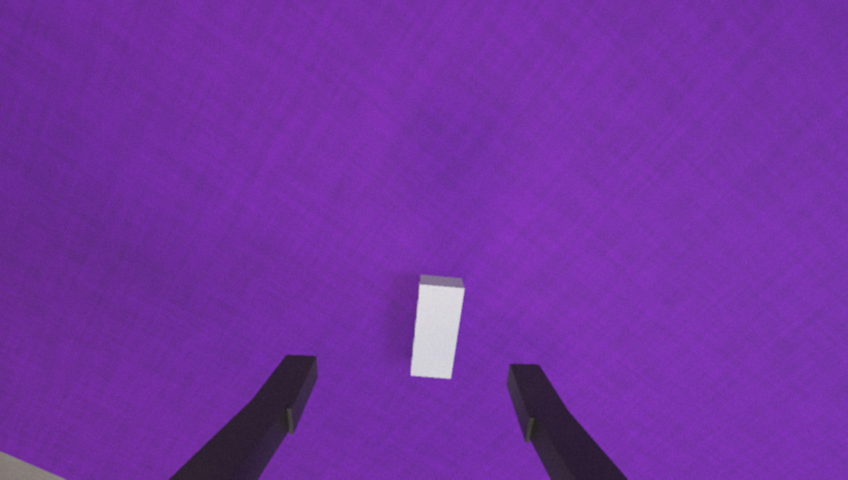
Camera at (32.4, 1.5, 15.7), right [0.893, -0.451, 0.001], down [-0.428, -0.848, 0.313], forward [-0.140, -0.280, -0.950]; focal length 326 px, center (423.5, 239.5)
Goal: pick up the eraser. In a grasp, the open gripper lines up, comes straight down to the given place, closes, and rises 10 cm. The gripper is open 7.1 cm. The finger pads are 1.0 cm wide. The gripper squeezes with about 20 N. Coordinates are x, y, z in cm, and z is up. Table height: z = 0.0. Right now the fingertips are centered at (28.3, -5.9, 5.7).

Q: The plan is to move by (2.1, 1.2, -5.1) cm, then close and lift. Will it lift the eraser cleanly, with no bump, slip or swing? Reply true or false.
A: false
